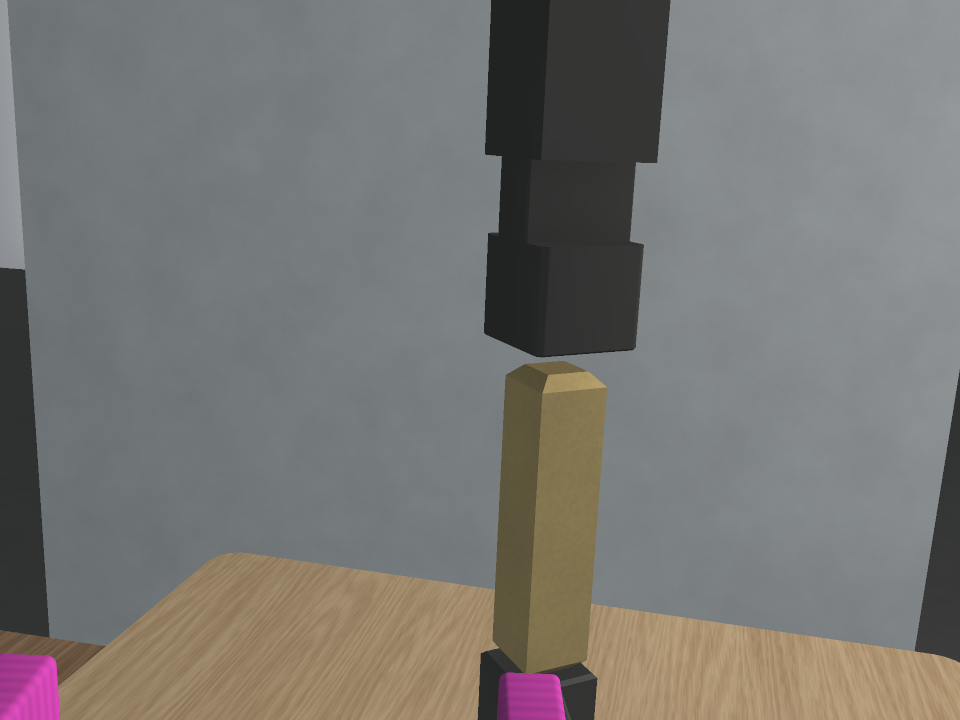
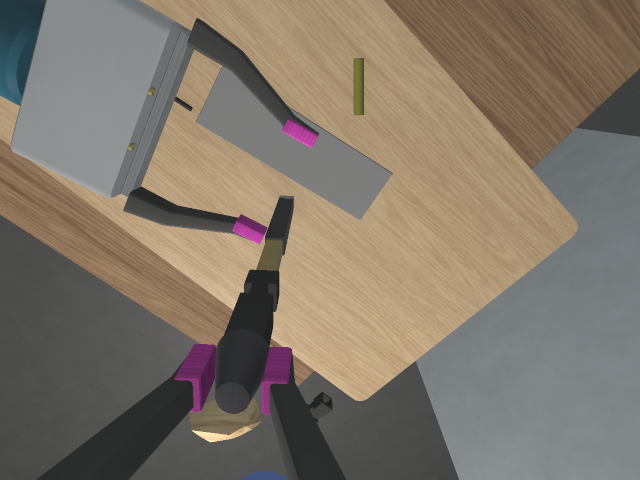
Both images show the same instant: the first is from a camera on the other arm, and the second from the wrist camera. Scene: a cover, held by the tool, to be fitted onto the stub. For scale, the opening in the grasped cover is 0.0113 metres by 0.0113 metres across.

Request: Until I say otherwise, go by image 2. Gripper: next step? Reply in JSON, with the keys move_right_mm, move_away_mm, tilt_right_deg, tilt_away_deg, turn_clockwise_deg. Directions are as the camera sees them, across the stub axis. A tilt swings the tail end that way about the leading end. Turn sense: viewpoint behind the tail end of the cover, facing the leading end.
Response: {"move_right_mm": 0.0, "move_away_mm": 0.0, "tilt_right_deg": 0, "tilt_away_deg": 0, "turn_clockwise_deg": 0}
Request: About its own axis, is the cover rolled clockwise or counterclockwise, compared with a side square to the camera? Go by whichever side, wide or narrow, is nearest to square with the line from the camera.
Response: counterclockwise
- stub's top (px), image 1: (556, 367)
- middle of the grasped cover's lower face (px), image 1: (557, 341)
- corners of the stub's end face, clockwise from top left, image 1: (524, 363), (563, 360), (588, 371), (548, 374)
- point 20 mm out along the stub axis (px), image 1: (564, 227)
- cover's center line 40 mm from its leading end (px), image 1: (576, 48)
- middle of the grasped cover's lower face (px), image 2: (264, 283)
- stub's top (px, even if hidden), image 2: (265, 280)
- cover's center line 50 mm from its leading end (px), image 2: (248, 342)
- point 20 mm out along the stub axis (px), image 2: (260, 299)
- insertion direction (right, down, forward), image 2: [0.00, -0.36, 0.93]
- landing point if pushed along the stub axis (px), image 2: (265, 280)
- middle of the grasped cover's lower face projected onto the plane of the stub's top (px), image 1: (556, 367)
